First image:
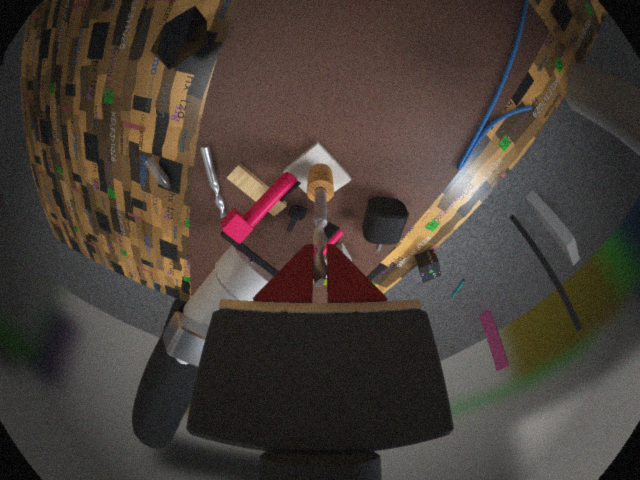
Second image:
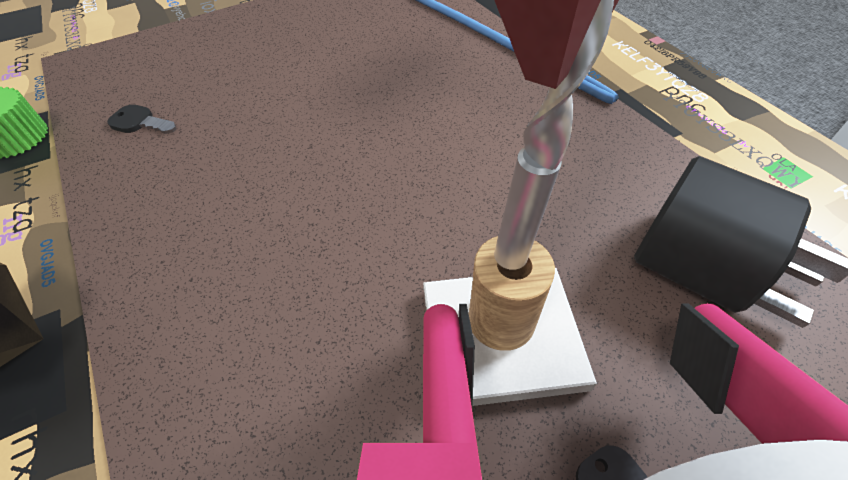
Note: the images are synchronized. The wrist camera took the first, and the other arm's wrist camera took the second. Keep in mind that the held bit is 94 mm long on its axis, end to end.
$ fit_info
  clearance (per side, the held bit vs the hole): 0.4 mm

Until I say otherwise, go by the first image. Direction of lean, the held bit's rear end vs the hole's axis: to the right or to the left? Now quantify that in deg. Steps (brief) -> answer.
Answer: Leading end at (320, 191)
50 mm back along its center line: (320, 231)
If it were straight, that would be at (320, 228)
The difference has a component of 0.2 px to the left
At about 1.39 px/mm, that's 0.2 / 1.39 = 0.1 mm
Its rear end leans asin(0.1 / 50) = 0° that way
Answer: 0 degrees
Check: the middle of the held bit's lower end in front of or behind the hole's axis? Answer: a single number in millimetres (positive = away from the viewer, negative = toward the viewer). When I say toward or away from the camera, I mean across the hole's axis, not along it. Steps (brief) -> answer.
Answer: The first image: leading end at (320, 191), hole at (320, 192)
The second image: leading end at (510, 257), hole at (514, 264)
Let g be the gap along the axis, d the offset away from the first image's camera, and s the offset to the right in the first image
s ≈ 0.1 mm
In the first image it looks -0.2 mm out along the axis: 0.53 g + 0.85 d = -0.2
In the second image it looks 2.0 mm out along the axis: 0.58 g - 0.24 d + 0.78 s = 2.0
Solving: g = 2.6 mm, d = -1.8 mm
Answer: -1.8
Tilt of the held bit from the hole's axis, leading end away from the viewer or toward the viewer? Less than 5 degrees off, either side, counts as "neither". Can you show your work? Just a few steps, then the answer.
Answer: Leading end at (320, 191)
50 mm back along its center line: (320, 231)
If it were straight, that would be at (320, 228)
The difference has a component of 2.5 px away from the viewer
At about 1.04 px/mm, that's 2.5 / 1.04 = 2.4 mm
Its rear end leans asin(2.4 / 50) = 3° that way, so its leading end points toward the viewer
Answer: neither
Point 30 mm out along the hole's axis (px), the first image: (320, 211)
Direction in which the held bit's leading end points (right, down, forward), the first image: [0.00, -0.73, 0.69]
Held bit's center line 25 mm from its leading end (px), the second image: (526, 204)
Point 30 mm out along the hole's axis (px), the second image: (529, 199)
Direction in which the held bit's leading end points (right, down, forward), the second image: [-0.02, 0.59, 0.81]
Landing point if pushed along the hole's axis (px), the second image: (509, 262)
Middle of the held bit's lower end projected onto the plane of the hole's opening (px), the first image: (320, 190)
